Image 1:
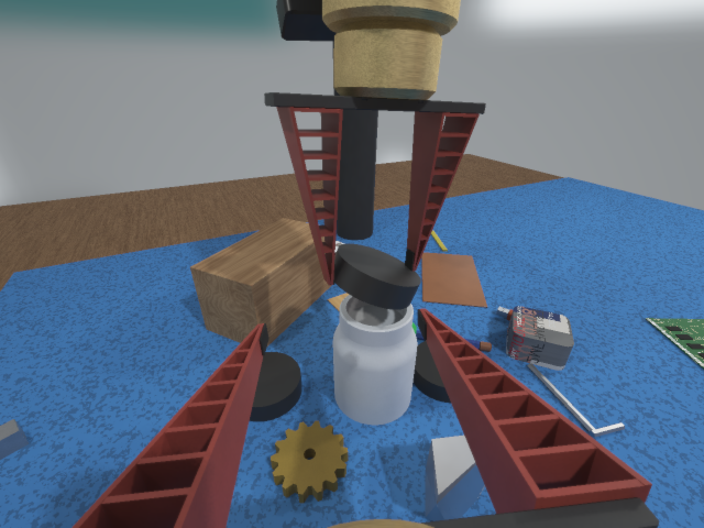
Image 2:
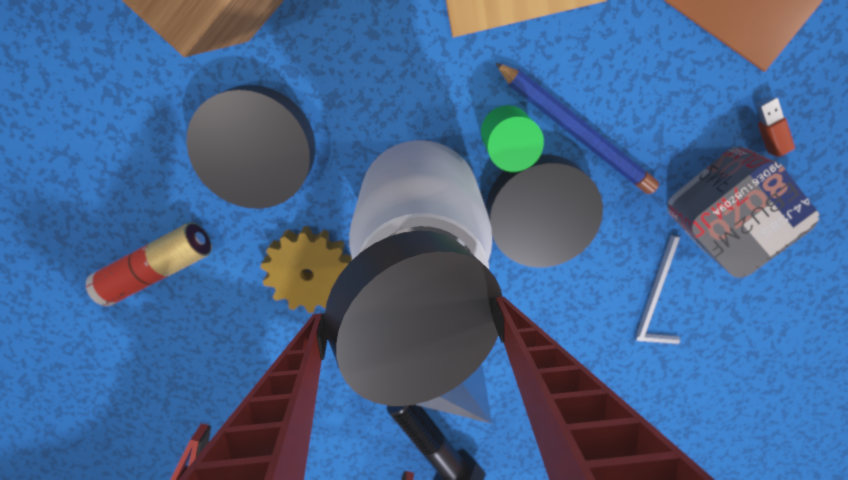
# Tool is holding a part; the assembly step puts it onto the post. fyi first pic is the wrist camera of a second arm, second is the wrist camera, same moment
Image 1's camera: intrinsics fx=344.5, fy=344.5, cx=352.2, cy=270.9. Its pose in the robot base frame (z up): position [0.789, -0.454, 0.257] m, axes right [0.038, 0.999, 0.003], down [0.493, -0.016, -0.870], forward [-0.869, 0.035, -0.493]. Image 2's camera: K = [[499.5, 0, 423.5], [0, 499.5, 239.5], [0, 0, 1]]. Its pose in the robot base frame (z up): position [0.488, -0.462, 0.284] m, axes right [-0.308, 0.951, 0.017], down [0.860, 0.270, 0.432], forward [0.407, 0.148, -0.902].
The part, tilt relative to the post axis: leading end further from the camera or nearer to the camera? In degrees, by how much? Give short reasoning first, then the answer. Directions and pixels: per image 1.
If it were straight, the part would be seen about 58° from end-on
It's seen about 68° from end-on
Its back end leans 68 - 58 = 10° further from the camera, so its leading end points nearer to the camera
Final answer: nearer, 10°

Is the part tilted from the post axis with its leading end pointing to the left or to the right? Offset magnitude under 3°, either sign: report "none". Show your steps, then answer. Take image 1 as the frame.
Leading end at [370, 285]
10 mm back along its center line: [375, 272]
If it were straight, that would be at [370, 272]
The difference has a component of 4.9 px to the right
At about 1.46 px/mm, that's 4.9 / 1.46 = 3.4 mm
Its back end leans asin(3.4 / 10) = 20° that way, so its leading end points to the left
Final answer: left

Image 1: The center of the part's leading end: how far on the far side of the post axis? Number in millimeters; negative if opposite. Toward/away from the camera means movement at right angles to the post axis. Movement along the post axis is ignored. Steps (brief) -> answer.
Image 1: leading end at [370, 285], post at [376, 307]
Image 2: leading end at [407, 306], post at [421, 276]
Let g be the gap along the axis, d the offset away from image 1's camera, and s the offset to the right in image 1
s ≈ -4.9 mm
In image 1 it looks 15.0 mm out along the axis: 0.82 g + 0.58 d + 0.01 s = 15.0
In image 2 it looks 10.8 mm out along the axis: 0.5 g - 0.78 d + 0.37 s = 10.8
Solving: g = 20.5 mm, d = -3.0 mm
Final answer: -3.0

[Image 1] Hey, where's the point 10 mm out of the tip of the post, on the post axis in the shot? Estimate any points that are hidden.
[376, 295]

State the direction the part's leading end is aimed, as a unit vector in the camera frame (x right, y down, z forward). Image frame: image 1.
[-0.35, 0.87, 0.35]

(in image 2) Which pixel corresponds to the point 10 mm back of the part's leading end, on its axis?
[417, 321]

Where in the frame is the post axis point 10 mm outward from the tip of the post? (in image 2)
[422, 289]

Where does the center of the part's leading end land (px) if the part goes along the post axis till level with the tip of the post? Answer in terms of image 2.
[407, 278]

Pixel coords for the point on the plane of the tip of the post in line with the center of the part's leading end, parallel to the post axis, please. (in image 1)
[369, 309]
